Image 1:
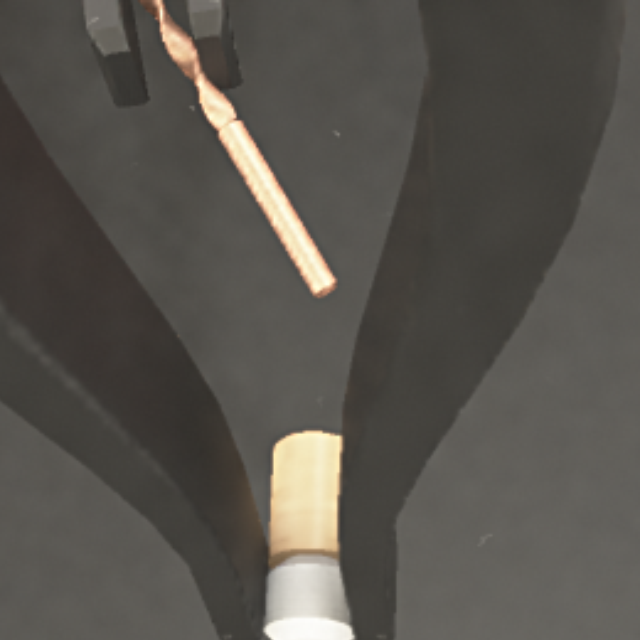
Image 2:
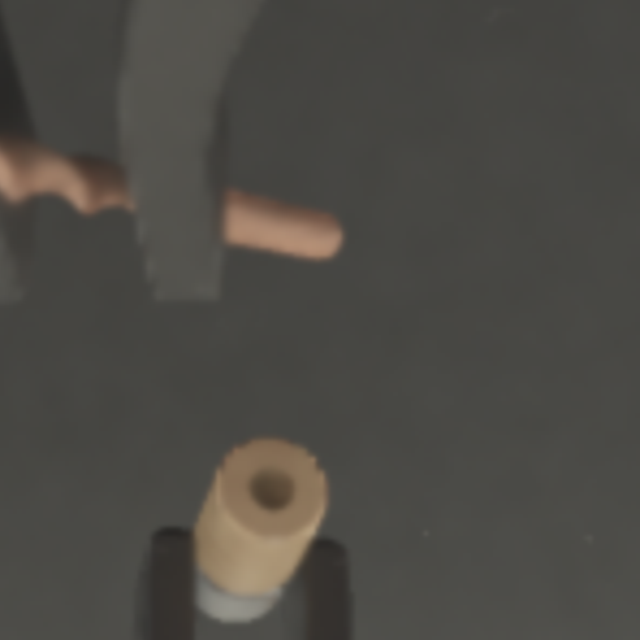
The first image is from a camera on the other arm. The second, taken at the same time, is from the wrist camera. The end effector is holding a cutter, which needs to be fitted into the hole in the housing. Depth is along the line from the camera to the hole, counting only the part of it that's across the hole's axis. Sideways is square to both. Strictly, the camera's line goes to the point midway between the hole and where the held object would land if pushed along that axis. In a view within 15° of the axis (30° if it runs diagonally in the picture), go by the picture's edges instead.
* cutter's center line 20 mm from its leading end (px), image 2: (217, 212)
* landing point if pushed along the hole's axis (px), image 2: (262, 383)
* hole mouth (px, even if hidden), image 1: (317, 451)
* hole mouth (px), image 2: (272, 488)
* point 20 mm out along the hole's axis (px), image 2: (314, 396)
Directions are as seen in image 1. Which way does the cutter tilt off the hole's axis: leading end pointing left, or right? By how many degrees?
34° right
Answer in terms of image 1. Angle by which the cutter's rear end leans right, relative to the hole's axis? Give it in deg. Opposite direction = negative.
-34
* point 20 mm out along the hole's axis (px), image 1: (323, 301)
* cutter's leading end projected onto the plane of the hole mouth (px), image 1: (319, 487)
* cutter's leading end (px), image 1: (326, 291)
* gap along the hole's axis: 28.2 mm
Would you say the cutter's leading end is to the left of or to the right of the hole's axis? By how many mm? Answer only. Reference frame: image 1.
0.3 mm right
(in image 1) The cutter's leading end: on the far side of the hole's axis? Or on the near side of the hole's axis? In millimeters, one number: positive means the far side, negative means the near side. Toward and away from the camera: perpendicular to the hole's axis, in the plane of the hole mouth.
10.0
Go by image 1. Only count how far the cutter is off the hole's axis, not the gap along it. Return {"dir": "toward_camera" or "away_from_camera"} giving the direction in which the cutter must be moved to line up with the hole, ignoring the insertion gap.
{"dir": "toward_camera"}
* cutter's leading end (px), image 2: (321, 235)
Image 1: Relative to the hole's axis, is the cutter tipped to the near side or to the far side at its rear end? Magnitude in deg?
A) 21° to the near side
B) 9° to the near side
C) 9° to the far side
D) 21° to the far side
A
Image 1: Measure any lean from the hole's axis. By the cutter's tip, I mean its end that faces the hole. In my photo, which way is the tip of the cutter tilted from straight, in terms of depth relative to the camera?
Away from the camera
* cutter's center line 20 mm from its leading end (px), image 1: (244, 153)
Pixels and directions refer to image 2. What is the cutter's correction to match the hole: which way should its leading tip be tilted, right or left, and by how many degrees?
Left, 20 degrees
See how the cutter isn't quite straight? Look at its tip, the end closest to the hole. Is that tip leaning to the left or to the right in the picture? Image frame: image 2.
Right
